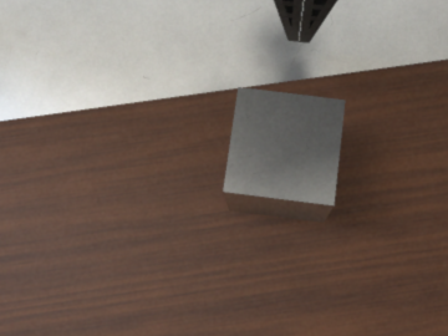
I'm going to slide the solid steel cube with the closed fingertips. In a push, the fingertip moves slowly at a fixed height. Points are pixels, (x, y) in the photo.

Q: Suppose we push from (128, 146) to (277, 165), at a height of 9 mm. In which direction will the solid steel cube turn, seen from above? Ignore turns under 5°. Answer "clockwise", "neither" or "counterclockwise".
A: neither
